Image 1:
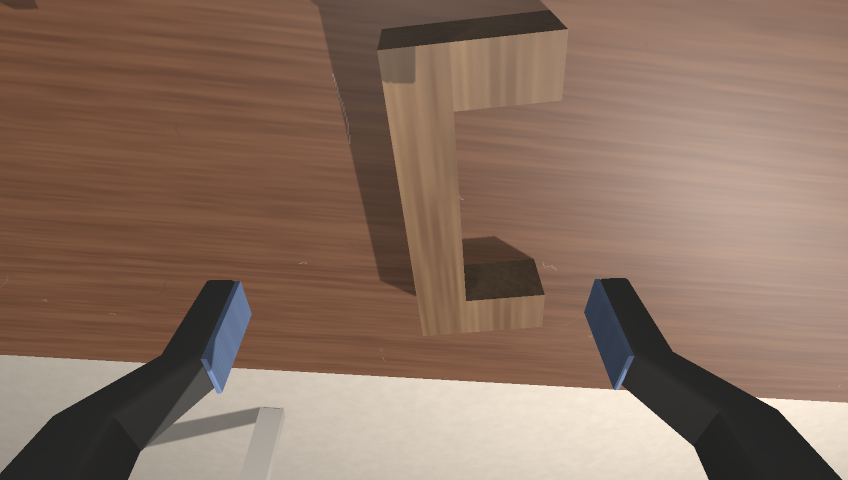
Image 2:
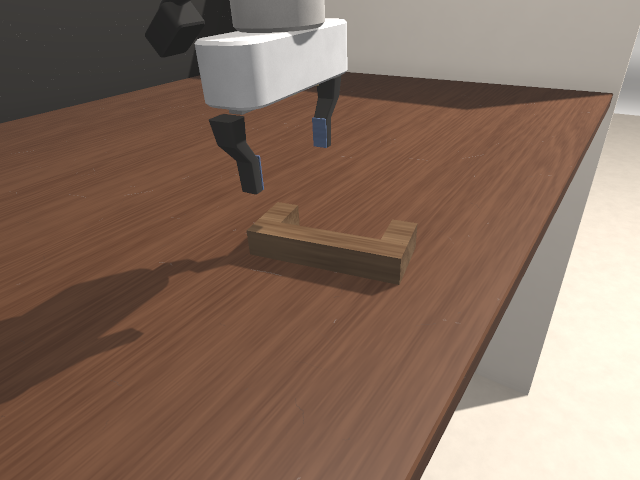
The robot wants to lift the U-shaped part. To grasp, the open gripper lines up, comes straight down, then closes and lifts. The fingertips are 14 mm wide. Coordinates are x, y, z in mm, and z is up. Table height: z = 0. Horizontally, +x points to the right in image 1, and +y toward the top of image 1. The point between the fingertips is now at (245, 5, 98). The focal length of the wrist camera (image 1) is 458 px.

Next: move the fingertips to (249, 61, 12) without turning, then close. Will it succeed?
No

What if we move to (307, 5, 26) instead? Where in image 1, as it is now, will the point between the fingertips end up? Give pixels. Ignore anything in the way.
(564, 172)

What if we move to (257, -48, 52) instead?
(447, 304)
